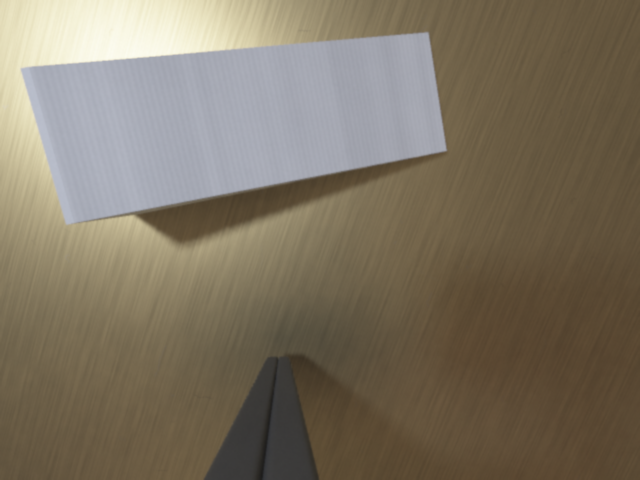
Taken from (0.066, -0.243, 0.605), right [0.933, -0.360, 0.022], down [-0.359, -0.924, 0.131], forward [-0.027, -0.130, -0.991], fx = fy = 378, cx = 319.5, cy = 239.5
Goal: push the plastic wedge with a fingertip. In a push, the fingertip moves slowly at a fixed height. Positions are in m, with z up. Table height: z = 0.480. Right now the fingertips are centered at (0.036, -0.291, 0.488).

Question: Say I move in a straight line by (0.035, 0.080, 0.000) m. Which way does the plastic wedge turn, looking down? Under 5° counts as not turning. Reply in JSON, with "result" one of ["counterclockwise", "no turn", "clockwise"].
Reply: {"result": "counterclockwise"}

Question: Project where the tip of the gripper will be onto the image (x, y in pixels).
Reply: (287, 80)

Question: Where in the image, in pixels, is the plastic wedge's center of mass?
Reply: (223, 131)

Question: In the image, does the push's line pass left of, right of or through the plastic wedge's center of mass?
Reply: Right of it

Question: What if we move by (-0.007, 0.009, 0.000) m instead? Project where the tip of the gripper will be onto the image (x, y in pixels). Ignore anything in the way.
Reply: (247, 346)

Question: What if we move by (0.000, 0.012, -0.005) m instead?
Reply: (266, 324)

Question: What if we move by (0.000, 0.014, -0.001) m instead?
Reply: (263, 322)
